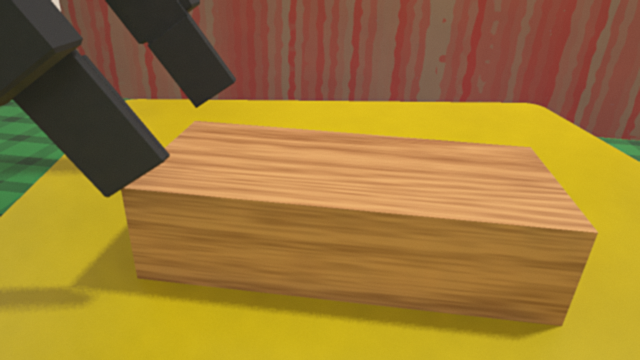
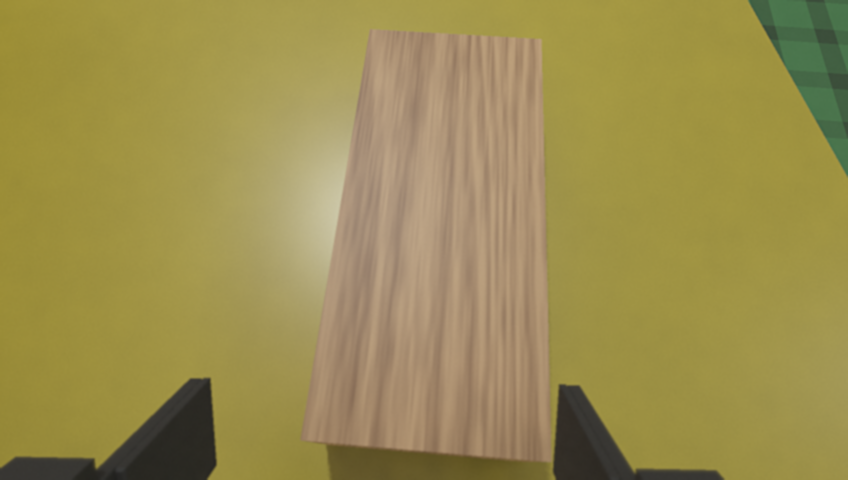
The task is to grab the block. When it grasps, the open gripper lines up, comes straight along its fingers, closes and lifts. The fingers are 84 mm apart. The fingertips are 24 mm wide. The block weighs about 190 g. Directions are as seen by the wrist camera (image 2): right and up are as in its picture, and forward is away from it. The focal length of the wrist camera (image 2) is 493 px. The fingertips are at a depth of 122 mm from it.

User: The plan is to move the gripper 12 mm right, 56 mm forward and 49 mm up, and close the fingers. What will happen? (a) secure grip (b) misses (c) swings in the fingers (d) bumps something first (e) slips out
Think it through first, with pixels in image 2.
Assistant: Open fingertips: [314, 227] and [546, 230]
Their height above the table: 10 mm
Way in: clear.
The fingers overlap it by 40 mm from their tips.
Width at the pads: 64 mm
Once gripped, the pads press on it head-on.
Weight: about 190 g
Center of mass: [441, 227]
The pads can hold that.
Answer: a

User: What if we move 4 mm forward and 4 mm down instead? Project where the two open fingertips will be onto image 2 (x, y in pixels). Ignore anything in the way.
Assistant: [221, 431] and [551, 437]
